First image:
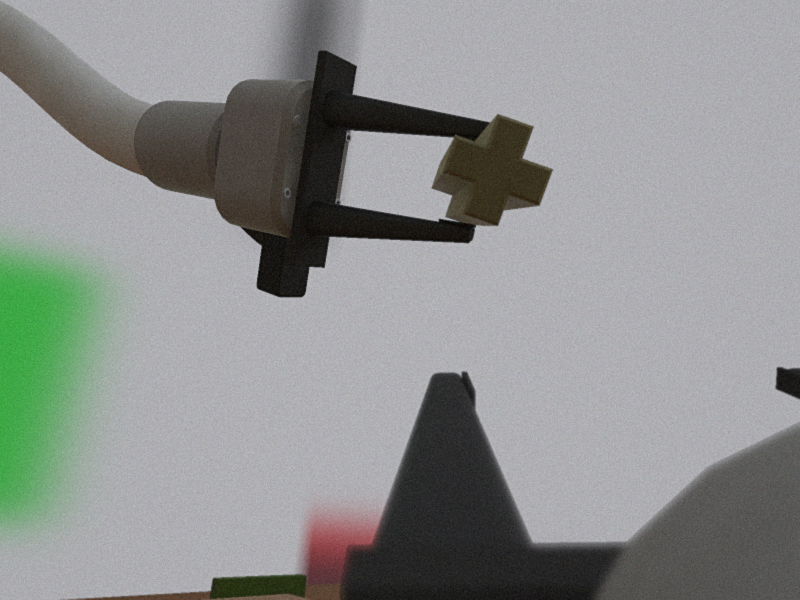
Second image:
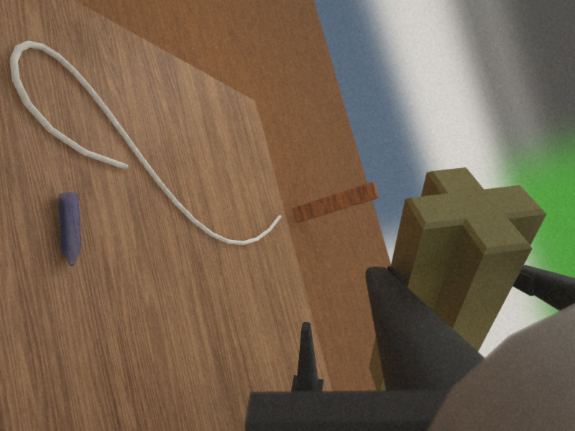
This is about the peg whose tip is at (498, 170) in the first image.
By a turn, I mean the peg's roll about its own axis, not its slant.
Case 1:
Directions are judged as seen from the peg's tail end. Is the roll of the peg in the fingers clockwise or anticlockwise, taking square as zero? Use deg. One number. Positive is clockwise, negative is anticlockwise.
-9
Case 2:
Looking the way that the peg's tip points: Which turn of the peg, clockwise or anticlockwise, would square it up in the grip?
Clockwise
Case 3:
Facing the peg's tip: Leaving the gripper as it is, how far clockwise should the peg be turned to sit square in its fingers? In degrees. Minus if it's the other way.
-9
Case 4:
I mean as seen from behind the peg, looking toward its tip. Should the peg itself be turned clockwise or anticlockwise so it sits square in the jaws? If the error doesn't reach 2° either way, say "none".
Clockwise
